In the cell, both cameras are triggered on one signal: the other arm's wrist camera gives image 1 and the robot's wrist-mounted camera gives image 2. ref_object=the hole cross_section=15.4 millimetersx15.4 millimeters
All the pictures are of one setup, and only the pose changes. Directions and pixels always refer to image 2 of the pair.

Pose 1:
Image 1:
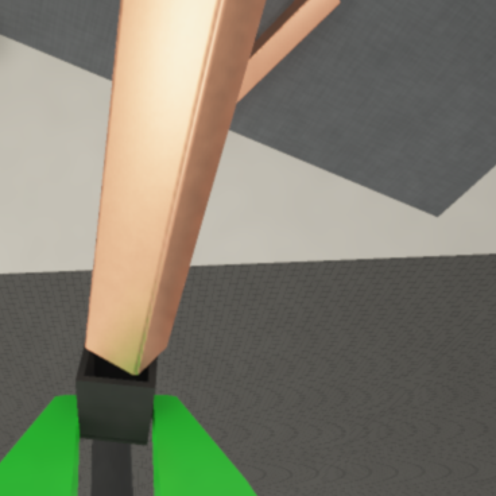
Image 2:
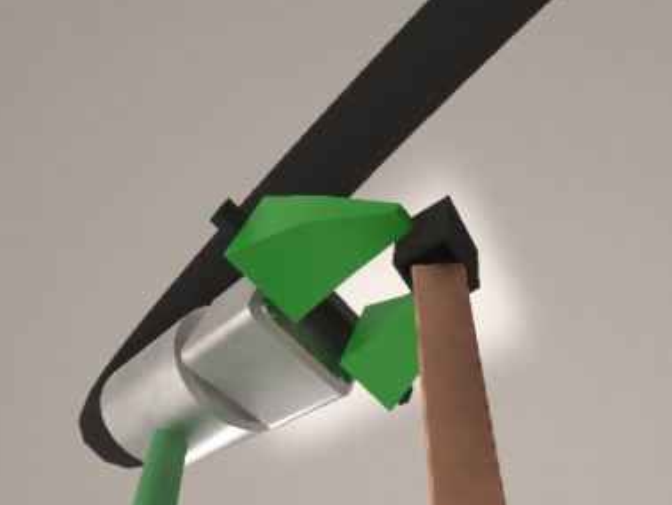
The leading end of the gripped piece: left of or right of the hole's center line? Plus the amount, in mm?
Right, 0.8 mm
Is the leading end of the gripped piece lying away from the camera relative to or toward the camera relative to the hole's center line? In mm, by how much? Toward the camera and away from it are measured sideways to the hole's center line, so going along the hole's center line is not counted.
Away, 1.4 mm
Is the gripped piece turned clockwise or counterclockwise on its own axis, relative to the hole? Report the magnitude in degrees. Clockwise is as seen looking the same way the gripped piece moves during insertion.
Clockwise, 28.3°
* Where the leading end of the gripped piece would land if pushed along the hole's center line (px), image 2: (439, 281)
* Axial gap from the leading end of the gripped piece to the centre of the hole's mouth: 4.0 mm

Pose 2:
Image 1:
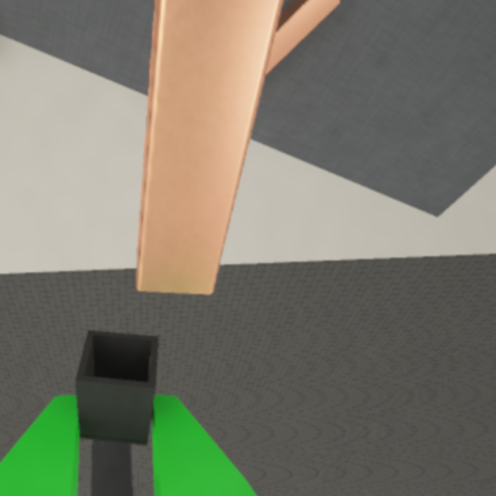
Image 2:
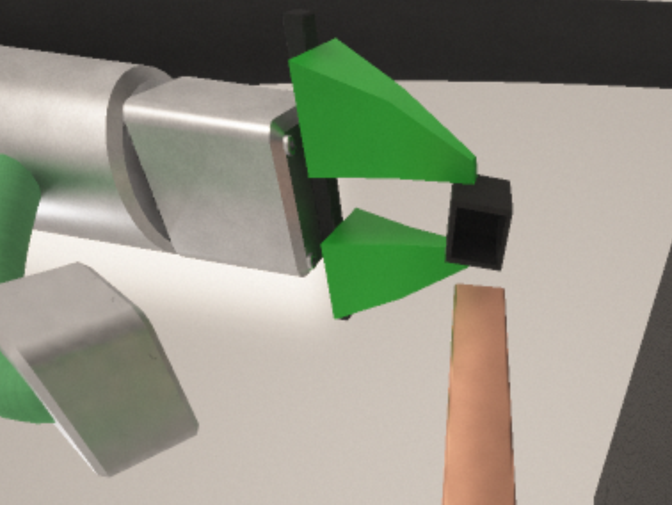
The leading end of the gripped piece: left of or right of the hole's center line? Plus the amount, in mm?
Left, 0.2 mm
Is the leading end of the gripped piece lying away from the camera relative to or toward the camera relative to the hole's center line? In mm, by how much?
Away, 10.2 mm
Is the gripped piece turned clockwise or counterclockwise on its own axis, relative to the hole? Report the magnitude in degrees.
Counterclockwise, 4.1°
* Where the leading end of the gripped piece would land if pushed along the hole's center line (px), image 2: (477, 269)
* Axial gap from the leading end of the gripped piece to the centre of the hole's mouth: 23.8 mm

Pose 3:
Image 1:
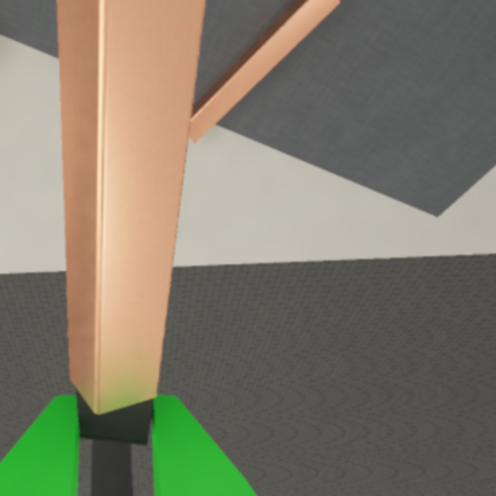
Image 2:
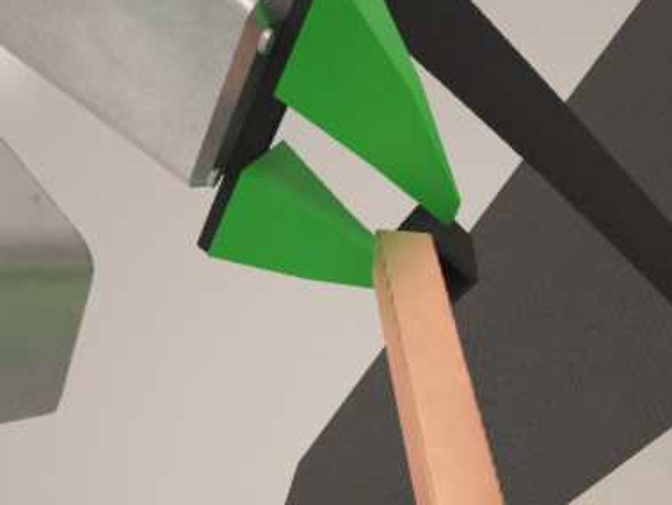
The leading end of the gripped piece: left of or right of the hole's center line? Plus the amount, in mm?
Left, 8.6 mm
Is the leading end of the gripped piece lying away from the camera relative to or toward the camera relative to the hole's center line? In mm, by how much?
Toward, 8.6 mm
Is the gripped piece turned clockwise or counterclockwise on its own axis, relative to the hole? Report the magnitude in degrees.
Counterclockwise, 33.6°
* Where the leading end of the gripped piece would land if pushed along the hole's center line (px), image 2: (401, 252)
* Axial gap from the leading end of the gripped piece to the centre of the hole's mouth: 2.2 mm

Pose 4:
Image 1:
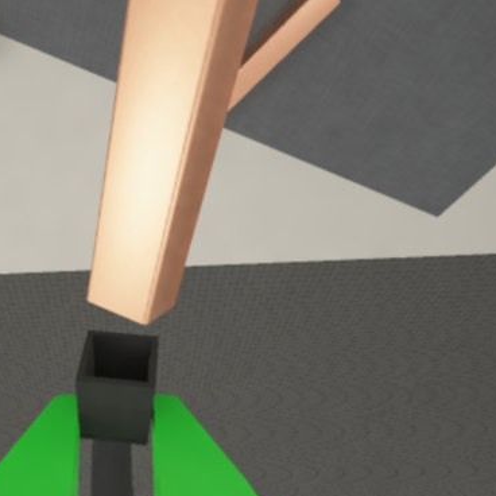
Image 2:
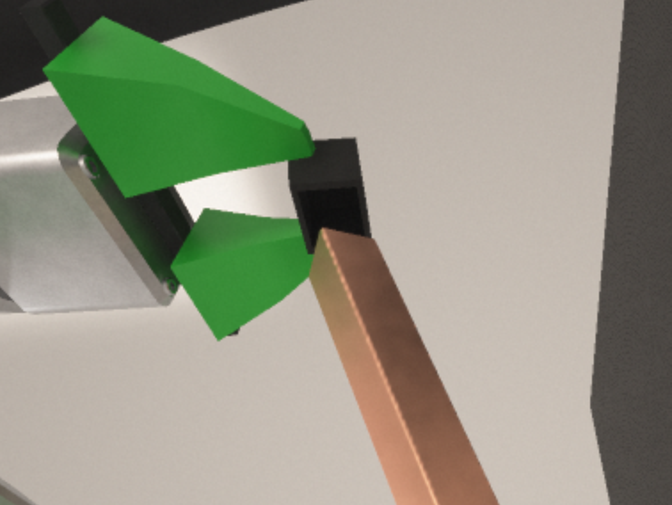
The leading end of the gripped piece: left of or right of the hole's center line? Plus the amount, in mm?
Right, 1.3 mm
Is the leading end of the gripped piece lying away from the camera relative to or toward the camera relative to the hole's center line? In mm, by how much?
Away, 2.0 mm
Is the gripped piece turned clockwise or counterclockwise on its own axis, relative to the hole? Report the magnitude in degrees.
Clockwise, 25.9°
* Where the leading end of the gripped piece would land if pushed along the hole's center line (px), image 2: (339, 226)
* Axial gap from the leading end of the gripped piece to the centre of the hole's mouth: 15.8 mm

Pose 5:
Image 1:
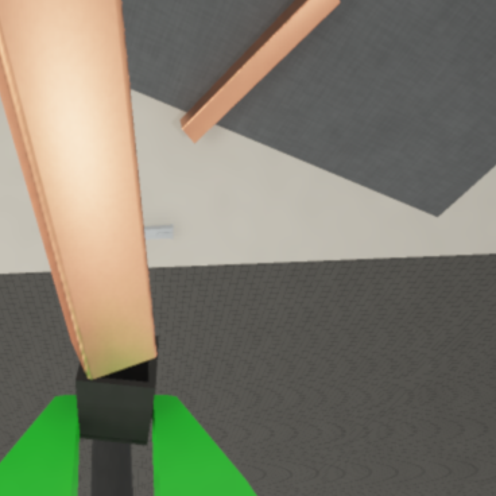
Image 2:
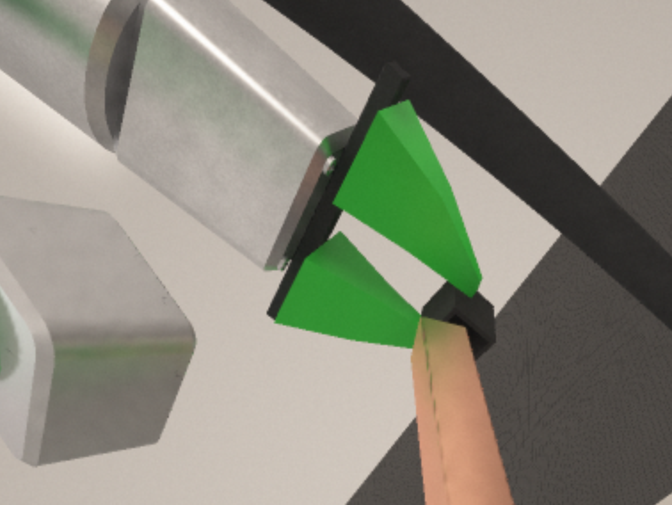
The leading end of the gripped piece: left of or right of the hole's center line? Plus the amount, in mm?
Left, 6.3 mm
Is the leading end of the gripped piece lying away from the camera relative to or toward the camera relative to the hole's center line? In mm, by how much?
Toward, 6.4 mm
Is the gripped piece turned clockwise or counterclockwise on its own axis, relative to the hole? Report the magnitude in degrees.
Counterclockwise, 25.8°
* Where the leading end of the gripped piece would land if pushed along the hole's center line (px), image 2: (439, 325)
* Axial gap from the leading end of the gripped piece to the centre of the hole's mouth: 10.9 mm
